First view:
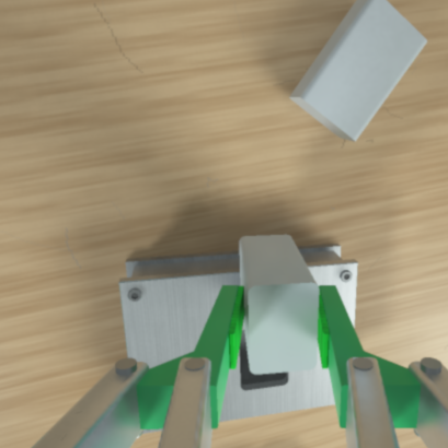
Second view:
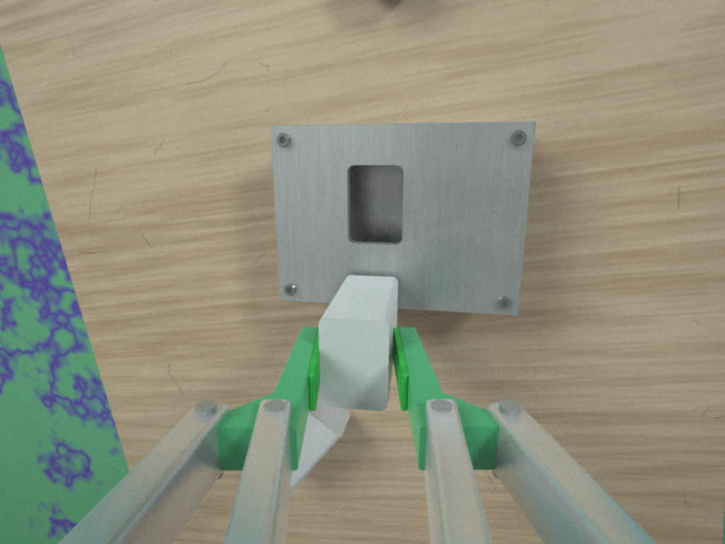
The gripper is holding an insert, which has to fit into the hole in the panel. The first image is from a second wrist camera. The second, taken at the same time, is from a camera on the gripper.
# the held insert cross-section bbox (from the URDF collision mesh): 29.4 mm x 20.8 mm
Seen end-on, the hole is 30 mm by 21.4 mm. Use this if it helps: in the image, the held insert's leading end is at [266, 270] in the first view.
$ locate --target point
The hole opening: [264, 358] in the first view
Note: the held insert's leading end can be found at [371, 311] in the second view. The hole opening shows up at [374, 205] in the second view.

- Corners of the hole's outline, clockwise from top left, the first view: [238, 330], [288, 324], [288, 384], [240, 391]
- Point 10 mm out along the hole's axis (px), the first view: [268, 371]
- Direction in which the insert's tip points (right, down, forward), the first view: [-0.15, -0.29, 0.95]
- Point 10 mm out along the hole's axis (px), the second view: [370, 208]
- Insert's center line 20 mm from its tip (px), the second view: [365, 330]
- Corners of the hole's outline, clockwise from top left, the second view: [347, 165], [403, 165], [402, 245], [348, 243]
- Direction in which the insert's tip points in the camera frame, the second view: [0.13, -0.25, 0.96]
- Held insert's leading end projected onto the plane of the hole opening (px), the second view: [372, 309]
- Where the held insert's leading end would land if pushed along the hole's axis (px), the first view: [264, 267]
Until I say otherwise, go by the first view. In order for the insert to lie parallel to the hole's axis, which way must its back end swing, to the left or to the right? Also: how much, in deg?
Right, 4°
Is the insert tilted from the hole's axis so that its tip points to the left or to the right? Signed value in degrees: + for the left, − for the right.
-4
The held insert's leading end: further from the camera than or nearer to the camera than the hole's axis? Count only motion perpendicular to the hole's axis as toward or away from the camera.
Nearer
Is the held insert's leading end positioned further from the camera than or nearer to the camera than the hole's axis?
Nearer
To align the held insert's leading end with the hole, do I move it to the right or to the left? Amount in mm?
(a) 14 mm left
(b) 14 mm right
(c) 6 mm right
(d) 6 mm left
a
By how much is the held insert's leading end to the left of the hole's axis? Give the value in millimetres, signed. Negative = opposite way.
-14
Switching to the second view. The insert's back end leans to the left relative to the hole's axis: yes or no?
No
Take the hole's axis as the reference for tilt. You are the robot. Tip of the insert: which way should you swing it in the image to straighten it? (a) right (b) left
a
